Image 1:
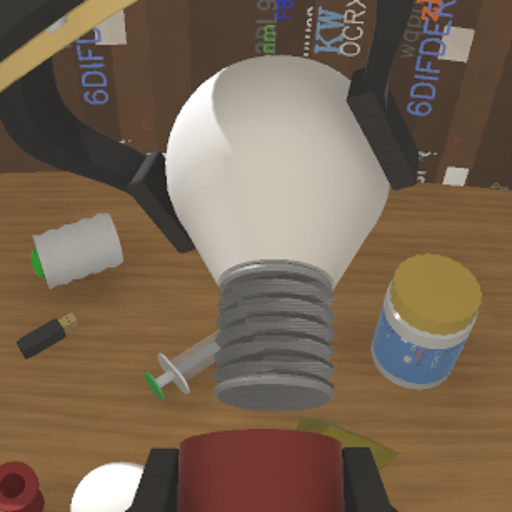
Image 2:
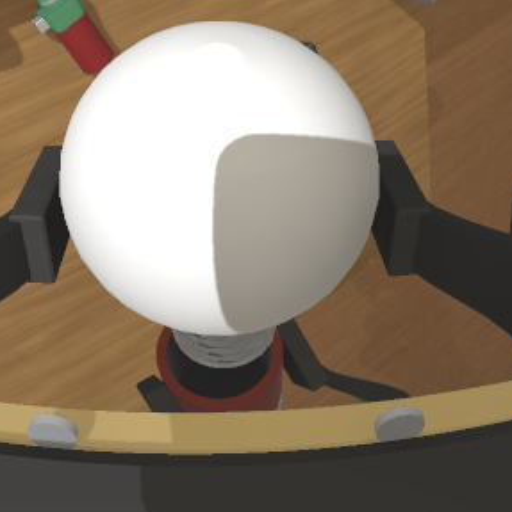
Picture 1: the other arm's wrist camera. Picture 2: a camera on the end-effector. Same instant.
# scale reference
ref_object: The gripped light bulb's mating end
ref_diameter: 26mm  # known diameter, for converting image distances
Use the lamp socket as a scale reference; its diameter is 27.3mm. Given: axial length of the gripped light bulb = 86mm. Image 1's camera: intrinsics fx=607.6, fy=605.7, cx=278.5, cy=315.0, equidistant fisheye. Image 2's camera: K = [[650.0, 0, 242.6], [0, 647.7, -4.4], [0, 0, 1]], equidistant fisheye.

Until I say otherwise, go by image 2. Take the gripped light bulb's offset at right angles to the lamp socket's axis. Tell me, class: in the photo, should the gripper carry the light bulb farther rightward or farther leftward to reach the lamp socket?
It should carry it farther leftward.
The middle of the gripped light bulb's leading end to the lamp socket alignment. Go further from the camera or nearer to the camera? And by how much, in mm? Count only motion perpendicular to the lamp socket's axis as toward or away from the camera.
Nearer, 2.4 mm
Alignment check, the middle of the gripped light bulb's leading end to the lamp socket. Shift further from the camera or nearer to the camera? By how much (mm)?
Nearer, 2.4 mm
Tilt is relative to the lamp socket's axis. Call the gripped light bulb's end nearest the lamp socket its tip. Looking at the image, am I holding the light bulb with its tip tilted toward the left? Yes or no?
Yes
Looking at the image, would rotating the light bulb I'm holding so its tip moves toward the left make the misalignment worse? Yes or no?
Yes
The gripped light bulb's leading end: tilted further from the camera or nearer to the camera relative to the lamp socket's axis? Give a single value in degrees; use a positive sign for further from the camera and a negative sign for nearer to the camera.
1
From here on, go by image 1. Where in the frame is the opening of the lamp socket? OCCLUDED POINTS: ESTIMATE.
[260, 448]
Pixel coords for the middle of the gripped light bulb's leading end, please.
[273, 399]
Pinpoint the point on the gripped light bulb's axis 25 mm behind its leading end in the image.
[276, 289]
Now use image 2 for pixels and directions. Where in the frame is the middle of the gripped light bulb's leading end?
[223, 324]
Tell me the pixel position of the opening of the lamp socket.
[219, 351]
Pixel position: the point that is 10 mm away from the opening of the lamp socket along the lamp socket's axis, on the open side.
[216, 334]
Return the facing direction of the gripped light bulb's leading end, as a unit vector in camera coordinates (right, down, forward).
[-0.01, 0.82, 0.57]
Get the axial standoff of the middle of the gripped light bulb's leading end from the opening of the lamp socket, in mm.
10.7 mm
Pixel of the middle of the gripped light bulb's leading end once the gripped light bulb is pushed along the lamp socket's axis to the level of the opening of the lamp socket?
[225, 342]
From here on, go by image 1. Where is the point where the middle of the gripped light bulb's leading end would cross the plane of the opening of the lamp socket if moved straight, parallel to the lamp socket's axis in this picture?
[274, 449]
